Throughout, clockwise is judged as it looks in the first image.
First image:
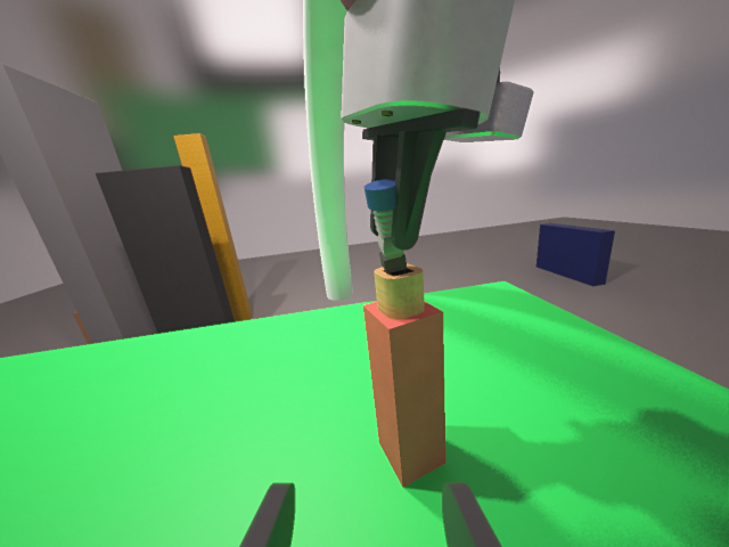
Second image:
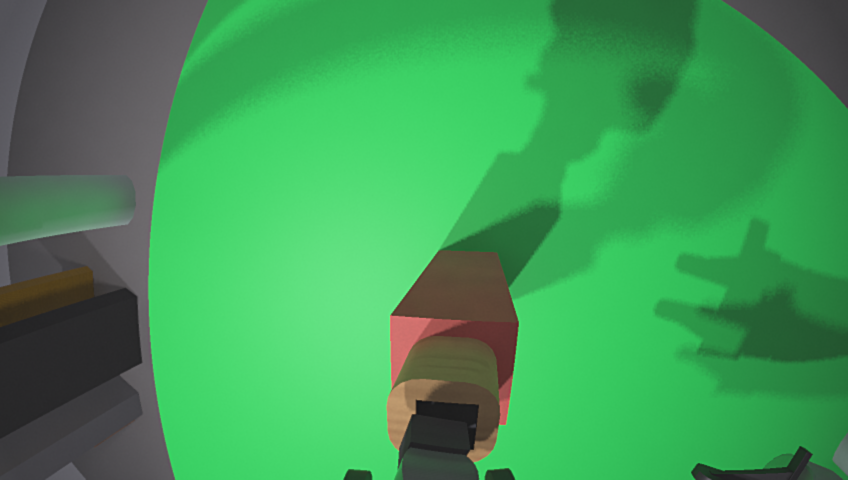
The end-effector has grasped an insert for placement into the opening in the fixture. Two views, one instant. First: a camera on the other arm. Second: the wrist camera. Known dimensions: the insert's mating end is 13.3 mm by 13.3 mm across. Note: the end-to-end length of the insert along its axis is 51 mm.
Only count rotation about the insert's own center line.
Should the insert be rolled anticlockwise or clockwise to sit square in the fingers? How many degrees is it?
15 deg anticlockwise
